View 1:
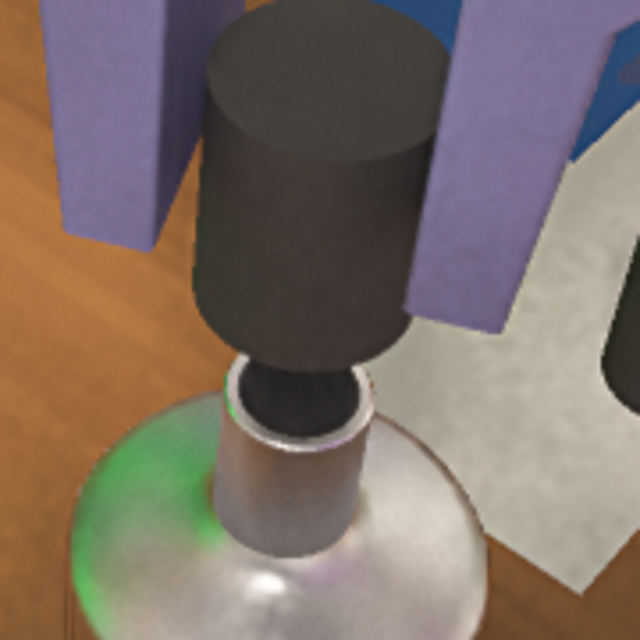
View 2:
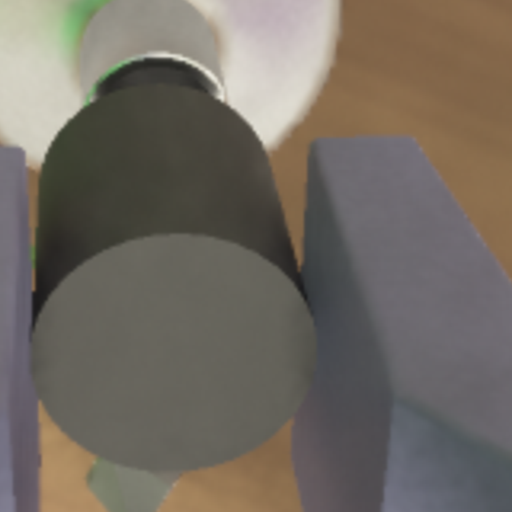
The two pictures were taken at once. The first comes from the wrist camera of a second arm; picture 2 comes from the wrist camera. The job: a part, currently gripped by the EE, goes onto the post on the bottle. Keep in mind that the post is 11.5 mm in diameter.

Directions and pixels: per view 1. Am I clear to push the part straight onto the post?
Yes. It's lined up and straight, so guide it straight on.
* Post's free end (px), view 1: [299, 389]
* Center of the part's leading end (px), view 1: [303, 288]
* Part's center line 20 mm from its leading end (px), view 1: [331, 81]
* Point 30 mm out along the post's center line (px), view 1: [339, 97]
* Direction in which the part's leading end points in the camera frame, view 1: [0.01, 0.68, 0.73]
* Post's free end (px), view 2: [156, 124]
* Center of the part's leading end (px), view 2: [155, 190]
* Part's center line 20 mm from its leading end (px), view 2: [172, 352]
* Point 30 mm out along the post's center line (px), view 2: [183, 343]
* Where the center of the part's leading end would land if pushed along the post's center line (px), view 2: [147, 123]
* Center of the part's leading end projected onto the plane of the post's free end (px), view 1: [290, 386]
